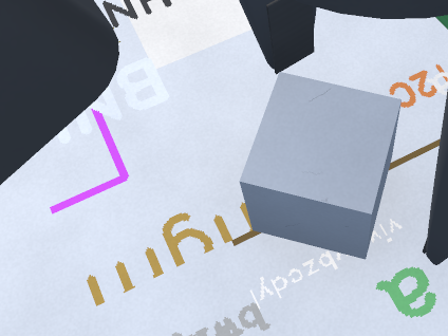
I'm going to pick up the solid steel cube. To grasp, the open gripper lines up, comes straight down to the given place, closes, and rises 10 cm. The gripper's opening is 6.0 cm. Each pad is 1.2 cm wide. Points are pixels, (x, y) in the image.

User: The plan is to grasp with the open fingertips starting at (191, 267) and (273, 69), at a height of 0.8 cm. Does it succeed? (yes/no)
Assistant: no
